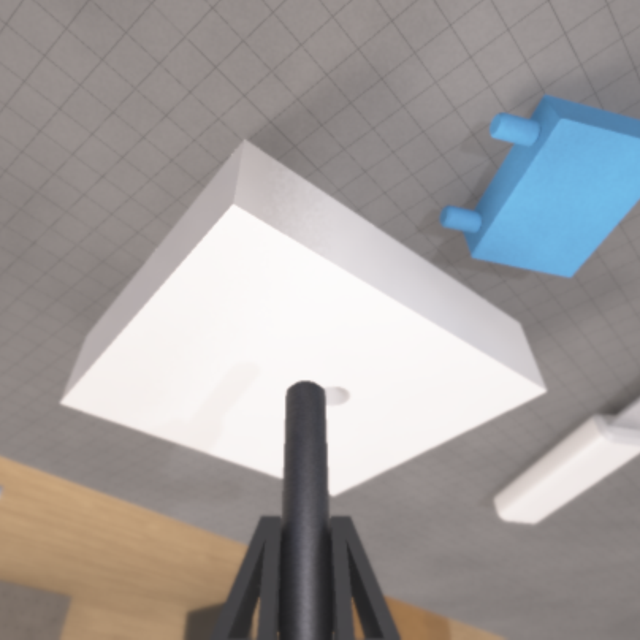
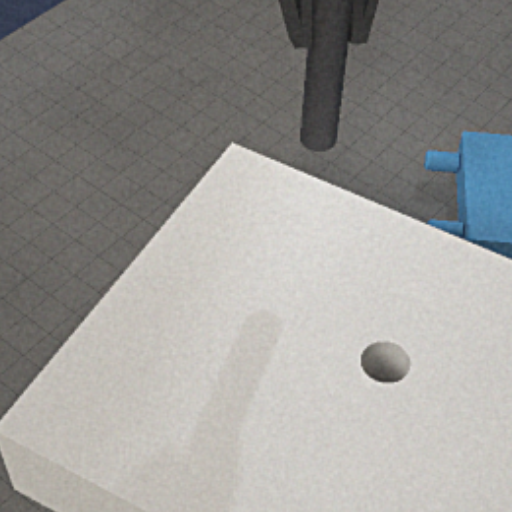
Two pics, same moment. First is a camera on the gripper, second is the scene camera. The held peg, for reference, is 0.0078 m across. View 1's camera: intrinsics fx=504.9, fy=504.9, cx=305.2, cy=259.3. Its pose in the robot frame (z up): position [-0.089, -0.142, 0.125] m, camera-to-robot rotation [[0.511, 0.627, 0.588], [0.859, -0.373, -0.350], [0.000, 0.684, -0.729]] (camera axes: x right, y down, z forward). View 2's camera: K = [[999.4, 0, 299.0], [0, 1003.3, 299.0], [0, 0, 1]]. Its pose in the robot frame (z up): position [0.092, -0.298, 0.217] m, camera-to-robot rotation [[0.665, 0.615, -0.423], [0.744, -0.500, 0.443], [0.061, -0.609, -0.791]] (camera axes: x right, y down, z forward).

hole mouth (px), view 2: [385, 361]
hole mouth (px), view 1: [332, 396]
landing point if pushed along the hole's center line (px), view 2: [310, 218]
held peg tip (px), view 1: [305, 387]
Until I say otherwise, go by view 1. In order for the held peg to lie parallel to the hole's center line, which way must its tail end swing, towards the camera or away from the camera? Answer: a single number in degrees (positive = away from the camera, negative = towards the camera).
0
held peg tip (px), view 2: [317, 143]
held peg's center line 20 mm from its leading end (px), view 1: [305, 492]
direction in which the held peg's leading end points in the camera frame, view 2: [-0.06, 0.61, 0.79]
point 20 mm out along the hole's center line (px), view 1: [335, 465]
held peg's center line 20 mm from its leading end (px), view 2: [325, 67]
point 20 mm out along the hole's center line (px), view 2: [399, 303]
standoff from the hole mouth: 23.5 mm
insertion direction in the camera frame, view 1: [0.00, -0.68, 0.73]
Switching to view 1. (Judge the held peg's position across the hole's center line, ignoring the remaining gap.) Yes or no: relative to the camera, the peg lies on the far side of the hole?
No
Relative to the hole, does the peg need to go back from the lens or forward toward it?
Back from the lens, 41.4 mm.
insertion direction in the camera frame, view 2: [-0.06, 0.61, 0.79]
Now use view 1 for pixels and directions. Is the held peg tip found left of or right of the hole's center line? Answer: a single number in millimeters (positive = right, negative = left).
-6.2
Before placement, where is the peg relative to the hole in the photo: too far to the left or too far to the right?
It's too far to the left.
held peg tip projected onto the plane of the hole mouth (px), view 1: [305, 298]
